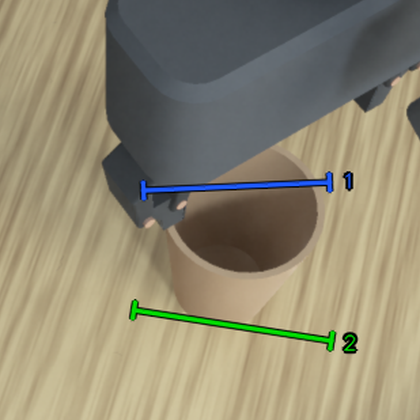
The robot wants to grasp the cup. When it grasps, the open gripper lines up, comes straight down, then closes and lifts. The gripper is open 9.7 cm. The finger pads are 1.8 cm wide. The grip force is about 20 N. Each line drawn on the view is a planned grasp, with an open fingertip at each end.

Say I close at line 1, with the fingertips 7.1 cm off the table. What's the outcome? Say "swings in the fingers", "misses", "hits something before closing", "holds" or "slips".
holds
